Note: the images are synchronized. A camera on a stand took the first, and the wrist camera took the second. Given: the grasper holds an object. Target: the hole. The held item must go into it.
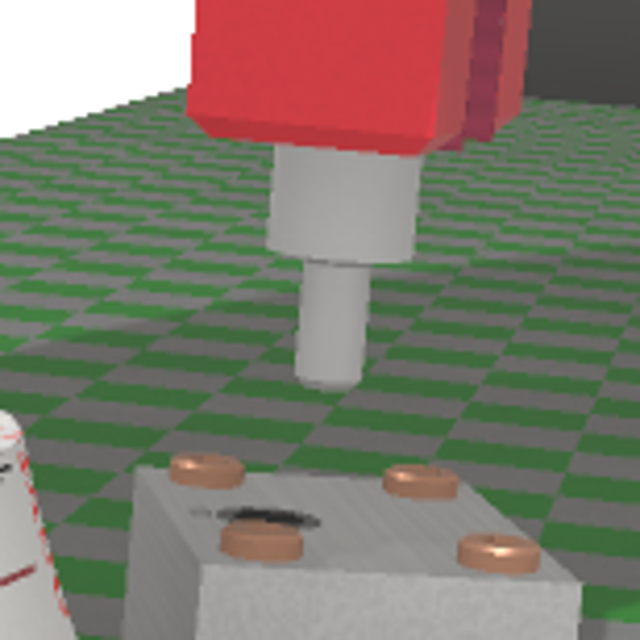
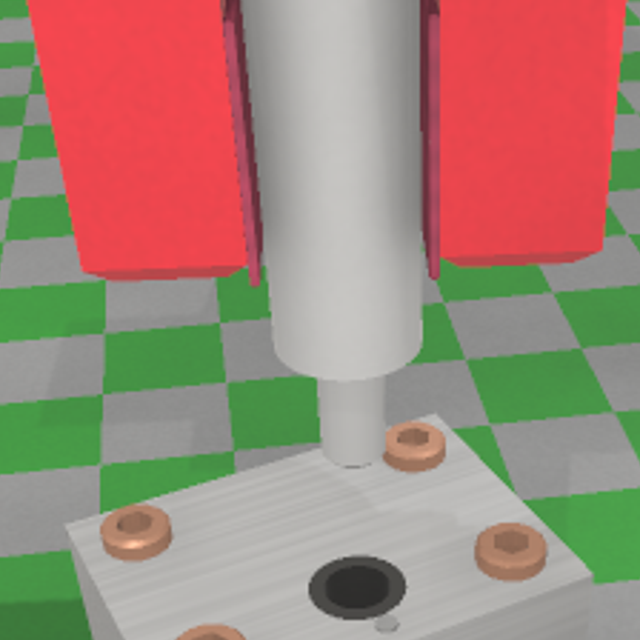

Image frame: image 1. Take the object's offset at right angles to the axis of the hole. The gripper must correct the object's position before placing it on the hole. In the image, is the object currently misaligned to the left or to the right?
To the right
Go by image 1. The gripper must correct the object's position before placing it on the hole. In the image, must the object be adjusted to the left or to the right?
To the left
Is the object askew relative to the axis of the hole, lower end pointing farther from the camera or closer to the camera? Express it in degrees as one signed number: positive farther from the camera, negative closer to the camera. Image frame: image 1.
0
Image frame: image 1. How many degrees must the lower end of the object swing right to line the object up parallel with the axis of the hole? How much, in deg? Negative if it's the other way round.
0
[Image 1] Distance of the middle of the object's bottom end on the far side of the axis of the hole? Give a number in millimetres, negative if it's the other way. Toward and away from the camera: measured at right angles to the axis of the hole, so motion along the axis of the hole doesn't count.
-1
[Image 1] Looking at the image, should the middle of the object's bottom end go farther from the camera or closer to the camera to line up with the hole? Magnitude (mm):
Farther, 1 mm
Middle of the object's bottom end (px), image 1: (326, 387)
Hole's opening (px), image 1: (269, 518)
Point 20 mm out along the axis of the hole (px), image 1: (290, 278)
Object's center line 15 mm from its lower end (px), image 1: (343, 203)
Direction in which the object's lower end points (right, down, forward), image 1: [-0.07, 0.97, 0.22]
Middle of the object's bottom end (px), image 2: (354, 455)
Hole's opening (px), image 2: (357, 587)
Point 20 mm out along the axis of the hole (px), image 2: (347, 395)
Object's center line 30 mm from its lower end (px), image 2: (335, 99)
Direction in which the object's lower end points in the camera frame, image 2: [0.01, 0.74, 0.68]
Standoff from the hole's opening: 12 mm
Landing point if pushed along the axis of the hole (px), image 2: (359, 559)
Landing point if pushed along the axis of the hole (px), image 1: (314, 525)
